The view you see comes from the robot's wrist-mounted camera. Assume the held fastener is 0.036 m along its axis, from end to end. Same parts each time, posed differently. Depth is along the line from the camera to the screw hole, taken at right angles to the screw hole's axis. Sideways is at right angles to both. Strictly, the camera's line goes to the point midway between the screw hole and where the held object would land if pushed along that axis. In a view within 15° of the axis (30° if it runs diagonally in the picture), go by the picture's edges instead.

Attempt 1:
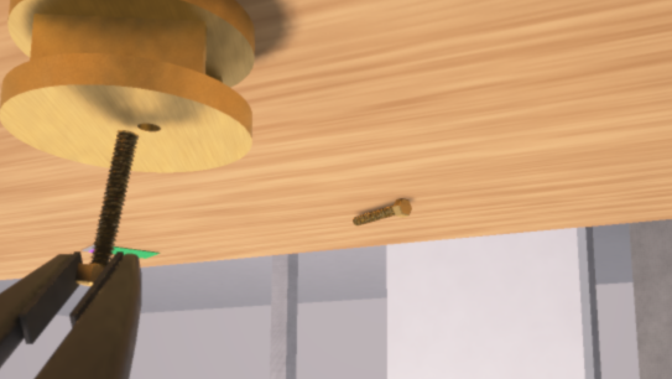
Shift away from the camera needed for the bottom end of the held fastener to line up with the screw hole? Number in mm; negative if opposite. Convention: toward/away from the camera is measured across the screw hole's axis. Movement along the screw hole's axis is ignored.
1.0
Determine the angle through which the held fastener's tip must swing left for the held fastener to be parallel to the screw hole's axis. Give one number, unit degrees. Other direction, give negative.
8
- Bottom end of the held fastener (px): (128, 133)
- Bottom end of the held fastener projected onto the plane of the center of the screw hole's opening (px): (128, 123)

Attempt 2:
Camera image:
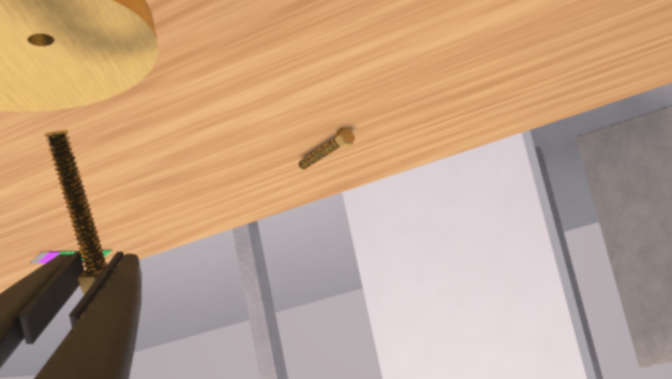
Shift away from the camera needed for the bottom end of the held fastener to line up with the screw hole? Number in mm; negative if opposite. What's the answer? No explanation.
0.1
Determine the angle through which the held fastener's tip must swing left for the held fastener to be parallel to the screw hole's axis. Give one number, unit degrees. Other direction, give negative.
-8
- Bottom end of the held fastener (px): (55, 131)
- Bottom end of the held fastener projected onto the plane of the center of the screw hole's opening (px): (41, 39)
